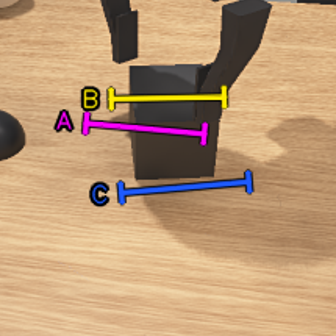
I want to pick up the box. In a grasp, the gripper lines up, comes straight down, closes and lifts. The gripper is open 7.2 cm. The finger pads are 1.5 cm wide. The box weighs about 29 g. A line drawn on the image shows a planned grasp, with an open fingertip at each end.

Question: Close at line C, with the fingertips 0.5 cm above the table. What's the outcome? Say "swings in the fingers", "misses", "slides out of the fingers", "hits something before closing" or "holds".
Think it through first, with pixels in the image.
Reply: Open fingertips: [121, 192] and [248, 181]
Way in: clear.
Between the pads: nothing. They close 0.5 cm to the side of it.
Answer: misses
